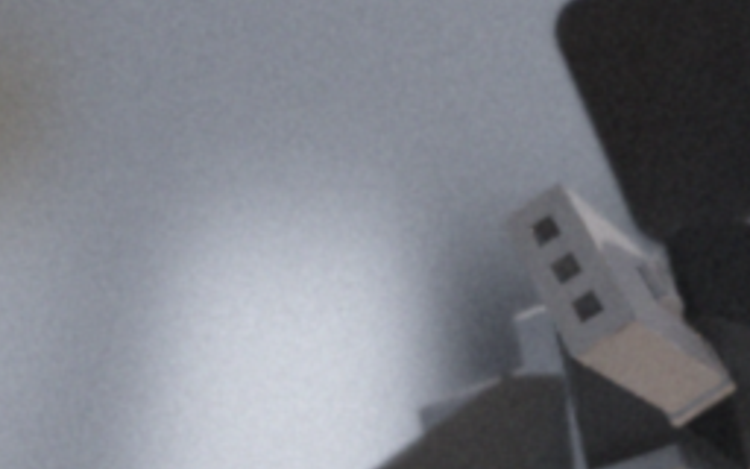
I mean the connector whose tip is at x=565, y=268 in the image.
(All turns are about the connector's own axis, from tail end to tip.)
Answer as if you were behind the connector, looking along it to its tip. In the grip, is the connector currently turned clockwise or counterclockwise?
Clockwise
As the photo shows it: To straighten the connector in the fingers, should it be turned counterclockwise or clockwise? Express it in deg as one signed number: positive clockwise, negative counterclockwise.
15
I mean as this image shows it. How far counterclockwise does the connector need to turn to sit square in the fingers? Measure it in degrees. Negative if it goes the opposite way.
-15
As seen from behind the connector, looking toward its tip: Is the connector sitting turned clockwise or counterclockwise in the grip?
Clockwise
